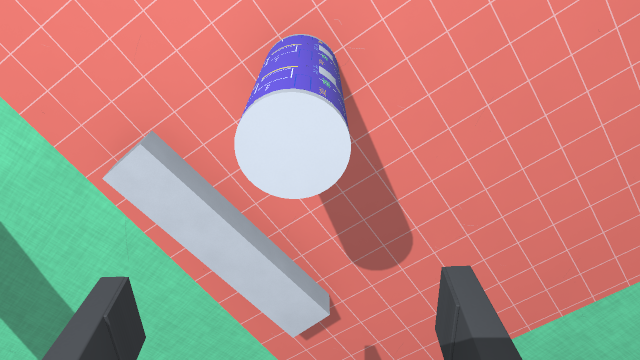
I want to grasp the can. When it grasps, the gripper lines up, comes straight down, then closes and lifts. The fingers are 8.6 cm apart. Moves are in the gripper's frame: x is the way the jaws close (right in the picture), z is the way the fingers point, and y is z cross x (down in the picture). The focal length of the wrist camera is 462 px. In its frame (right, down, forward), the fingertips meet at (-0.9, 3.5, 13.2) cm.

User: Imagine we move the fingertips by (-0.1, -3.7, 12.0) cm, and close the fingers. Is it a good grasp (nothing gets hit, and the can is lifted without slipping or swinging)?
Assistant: No

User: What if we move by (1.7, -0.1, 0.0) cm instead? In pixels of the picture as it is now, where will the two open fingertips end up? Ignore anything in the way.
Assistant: (197, 302) and (499, 293)

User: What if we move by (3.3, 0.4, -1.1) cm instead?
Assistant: (247, 343) and (568, 333)

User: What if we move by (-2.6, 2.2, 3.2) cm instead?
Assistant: (110, 293) and (340, 285)

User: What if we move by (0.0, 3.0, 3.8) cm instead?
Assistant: (187, 297) and (408, 290)
